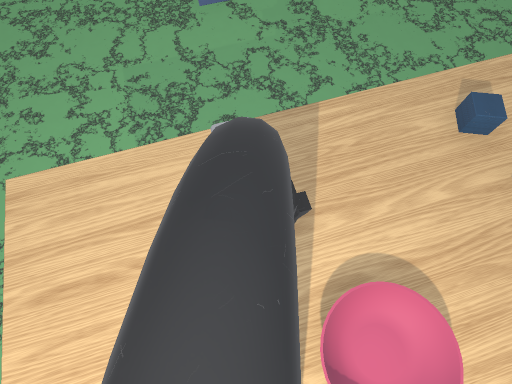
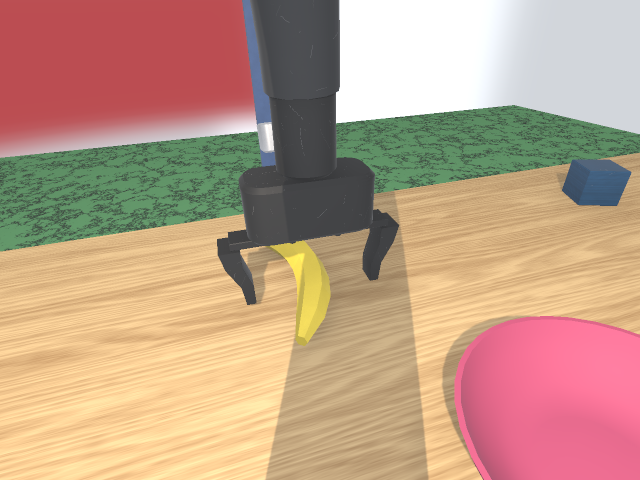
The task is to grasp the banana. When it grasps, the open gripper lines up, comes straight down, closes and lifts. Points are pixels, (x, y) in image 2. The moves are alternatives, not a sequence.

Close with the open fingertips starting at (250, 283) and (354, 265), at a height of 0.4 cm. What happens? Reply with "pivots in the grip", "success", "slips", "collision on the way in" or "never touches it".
success

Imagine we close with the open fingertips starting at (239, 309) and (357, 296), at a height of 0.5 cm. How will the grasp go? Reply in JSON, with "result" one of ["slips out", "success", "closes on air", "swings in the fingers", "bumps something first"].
{"result": "success"}

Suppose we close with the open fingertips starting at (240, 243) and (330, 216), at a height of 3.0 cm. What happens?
The fingers miss it, and close on air.

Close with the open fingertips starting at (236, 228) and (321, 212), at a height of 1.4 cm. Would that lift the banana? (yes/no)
no

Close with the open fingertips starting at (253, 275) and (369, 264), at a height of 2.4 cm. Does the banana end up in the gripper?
No.

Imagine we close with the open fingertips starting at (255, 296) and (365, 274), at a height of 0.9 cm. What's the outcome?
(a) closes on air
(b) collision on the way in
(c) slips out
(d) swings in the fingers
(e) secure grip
e

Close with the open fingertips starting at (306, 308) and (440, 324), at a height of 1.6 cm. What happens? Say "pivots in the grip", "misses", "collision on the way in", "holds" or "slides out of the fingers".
collision on the way in
